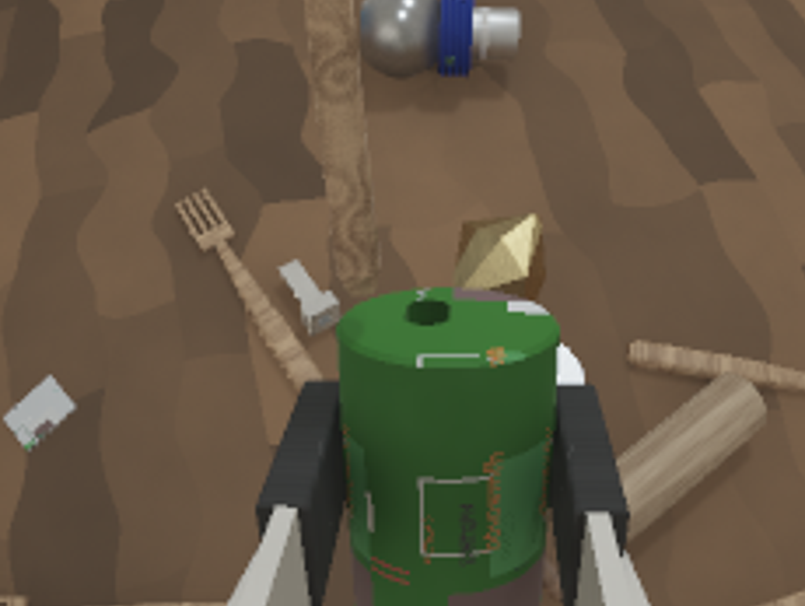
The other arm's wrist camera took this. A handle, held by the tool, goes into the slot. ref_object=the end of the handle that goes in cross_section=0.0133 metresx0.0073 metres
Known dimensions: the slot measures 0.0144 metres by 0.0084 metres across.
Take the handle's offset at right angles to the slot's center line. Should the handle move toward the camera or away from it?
away
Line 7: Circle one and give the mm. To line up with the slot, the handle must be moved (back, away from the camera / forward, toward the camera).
Back, away from the camera, 9 mm
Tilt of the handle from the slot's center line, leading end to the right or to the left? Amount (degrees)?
5.4 degrees right
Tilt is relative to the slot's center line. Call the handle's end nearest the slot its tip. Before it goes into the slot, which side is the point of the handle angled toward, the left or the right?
It's angled toward the right.
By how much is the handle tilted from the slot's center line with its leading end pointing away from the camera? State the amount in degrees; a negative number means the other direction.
+1.1
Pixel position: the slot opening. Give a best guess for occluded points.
(427, 312)
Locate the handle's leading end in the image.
(362, 288)
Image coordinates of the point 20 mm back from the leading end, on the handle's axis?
(348, 175)
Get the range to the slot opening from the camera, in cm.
15.2 cm
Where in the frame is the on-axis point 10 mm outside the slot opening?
(427, 260)
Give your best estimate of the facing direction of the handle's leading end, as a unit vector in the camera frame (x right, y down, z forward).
[0.08, 0.91, 0.41]
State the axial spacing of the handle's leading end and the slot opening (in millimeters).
8
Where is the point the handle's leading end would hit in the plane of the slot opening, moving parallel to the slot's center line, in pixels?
(363, 330)
